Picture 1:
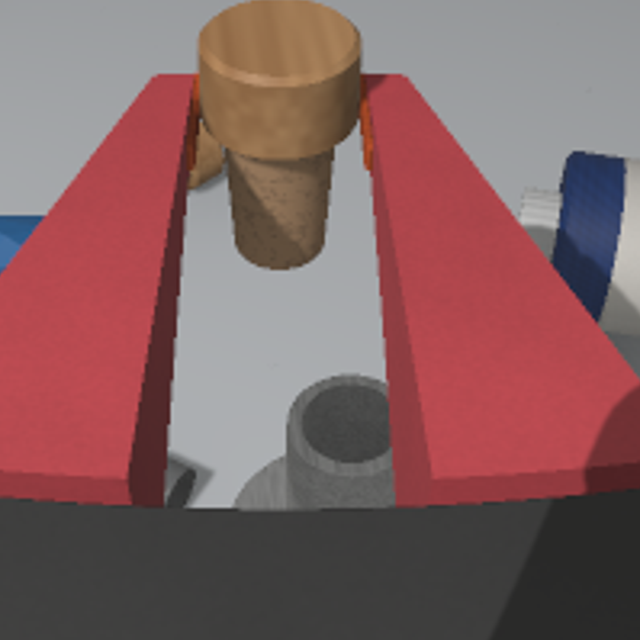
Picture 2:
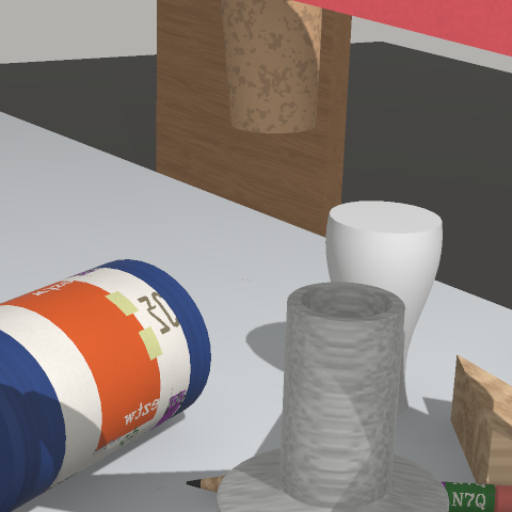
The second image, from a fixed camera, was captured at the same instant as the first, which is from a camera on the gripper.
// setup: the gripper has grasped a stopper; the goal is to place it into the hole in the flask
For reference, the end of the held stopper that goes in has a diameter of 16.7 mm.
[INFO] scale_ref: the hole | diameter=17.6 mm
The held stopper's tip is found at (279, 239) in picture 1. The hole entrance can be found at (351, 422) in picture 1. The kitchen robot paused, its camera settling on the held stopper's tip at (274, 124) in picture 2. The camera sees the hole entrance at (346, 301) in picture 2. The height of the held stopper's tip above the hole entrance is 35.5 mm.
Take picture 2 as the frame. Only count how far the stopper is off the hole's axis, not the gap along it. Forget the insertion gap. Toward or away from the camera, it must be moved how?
Away from the camera
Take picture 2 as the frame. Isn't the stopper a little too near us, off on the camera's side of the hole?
Yes
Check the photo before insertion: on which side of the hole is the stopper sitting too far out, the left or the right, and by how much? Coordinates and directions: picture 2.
The left, 14.7 mm
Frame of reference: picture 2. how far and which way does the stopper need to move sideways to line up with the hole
14.7 mm right
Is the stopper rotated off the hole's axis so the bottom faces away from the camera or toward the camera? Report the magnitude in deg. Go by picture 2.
Toward, 1°
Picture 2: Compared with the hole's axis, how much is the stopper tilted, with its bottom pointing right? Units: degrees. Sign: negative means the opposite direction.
3
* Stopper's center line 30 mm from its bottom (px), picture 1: (279, 88)
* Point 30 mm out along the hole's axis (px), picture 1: (360, 316)
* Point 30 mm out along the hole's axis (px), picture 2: (356, 148)
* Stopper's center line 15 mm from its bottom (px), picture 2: (272, 37)
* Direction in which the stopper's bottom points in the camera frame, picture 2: [-0.05, 0.94, 0.35]
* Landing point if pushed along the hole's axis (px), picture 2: (266, 314)
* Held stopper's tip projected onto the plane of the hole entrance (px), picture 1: (279, 370)
